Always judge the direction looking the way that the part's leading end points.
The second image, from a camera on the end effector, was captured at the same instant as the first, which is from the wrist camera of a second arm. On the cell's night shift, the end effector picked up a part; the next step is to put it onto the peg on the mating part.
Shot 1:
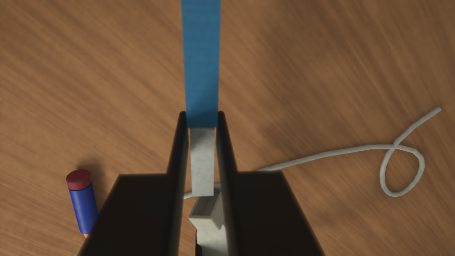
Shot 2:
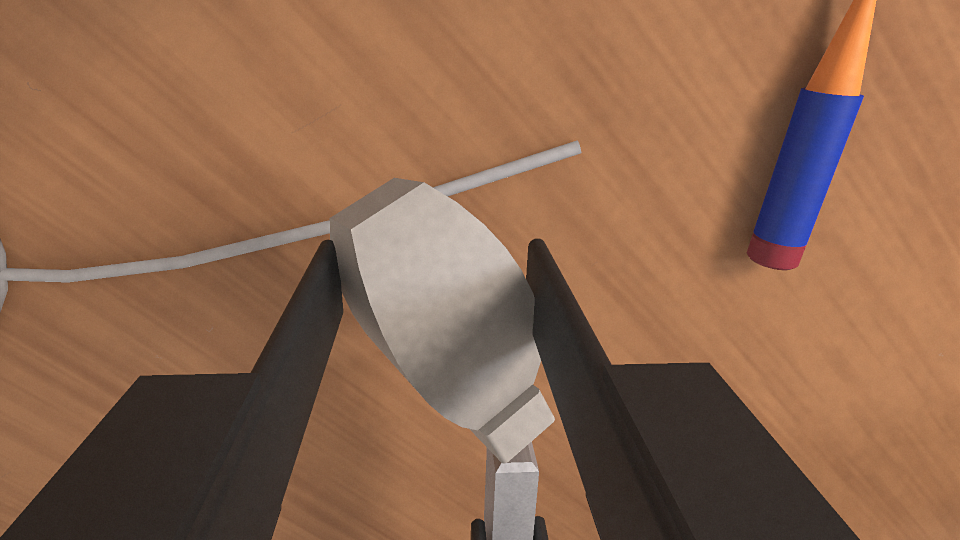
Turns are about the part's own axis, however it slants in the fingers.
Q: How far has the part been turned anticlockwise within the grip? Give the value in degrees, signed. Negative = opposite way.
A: 26
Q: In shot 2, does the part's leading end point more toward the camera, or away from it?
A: away
